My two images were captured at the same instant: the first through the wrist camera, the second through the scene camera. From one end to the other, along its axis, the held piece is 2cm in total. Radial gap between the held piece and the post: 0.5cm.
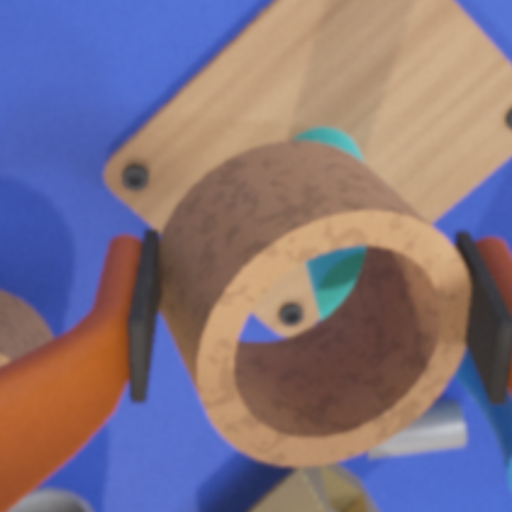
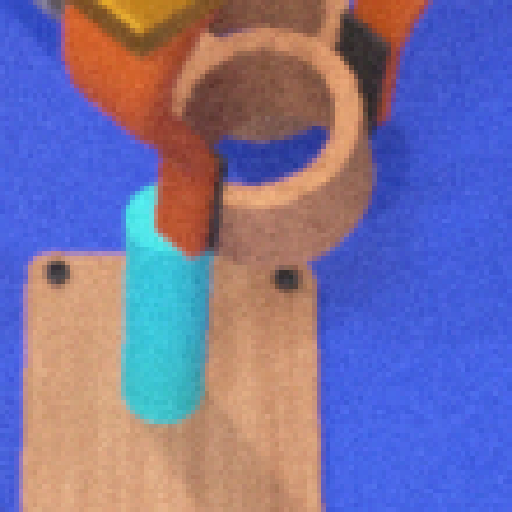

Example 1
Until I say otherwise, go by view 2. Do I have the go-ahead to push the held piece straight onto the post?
No. Tilt the held piece's rear end 11° right and 10° away from the camera, pivoting on its leading end. Shift the held piece 16.9 mm left and 3.8 mm toward the camera. Then push it straight on.
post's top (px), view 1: [369, 297]
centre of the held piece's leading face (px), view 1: [277, 258]
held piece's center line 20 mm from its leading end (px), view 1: [340, 344]
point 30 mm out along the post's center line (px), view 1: [419, 434]
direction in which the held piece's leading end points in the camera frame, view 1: [-0.32, -0.40, 0.86]
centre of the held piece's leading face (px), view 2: [275, 181]
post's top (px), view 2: [171, 217]
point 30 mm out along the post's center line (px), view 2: [177, 97]
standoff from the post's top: 7.0 mm
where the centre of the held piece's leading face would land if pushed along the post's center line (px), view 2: [273, 208]
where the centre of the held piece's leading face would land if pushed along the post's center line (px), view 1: [272, 234]
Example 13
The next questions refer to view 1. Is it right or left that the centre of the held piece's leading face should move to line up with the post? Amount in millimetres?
right, 10.3 mm
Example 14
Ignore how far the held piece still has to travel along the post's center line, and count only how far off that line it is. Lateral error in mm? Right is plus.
-10.3 mm
